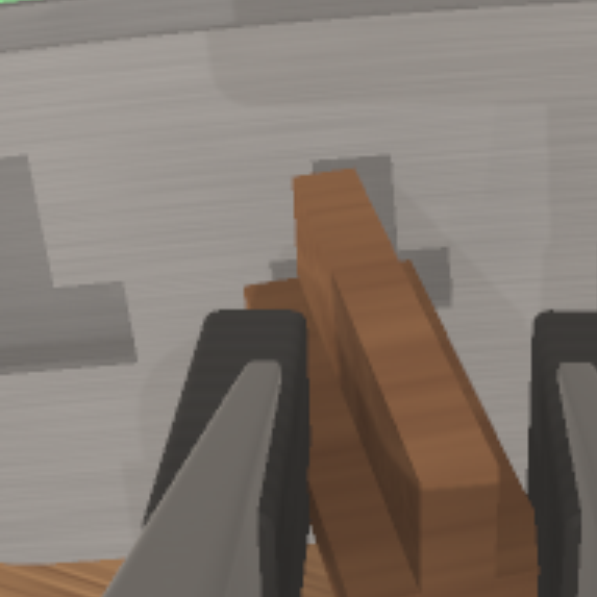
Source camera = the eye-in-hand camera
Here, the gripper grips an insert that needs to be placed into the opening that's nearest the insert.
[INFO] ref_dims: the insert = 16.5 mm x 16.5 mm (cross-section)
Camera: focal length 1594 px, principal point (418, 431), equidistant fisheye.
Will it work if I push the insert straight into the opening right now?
Not yet. Swing the insert's rear end 12° left and 3° toward the camera, pivoting on its tip. Roll it 2° counterclockwise, as seen from its rear end. Move the insert 3 mm right and 5 mm away from the camera. Then slide it straight in.

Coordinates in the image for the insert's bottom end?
(326, 246)

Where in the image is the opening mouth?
(358, 238)

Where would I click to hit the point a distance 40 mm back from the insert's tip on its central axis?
(442, 522)

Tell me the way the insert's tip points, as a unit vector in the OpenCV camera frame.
[-0.27, -0.61, 0.74]

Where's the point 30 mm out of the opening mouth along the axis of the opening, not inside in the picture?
(367, 406)

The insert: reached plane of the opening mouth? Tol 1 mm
No

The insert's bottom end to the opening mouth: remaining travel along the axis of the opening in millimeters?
11 mm

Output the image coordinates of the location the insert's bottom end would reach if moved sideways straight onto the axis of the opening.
(361, 292)

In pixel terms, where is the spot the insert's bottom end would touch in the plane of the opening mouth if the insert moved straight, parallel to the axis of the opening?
(325, 194)

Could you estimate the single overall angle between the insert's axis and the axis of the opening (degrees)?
12°
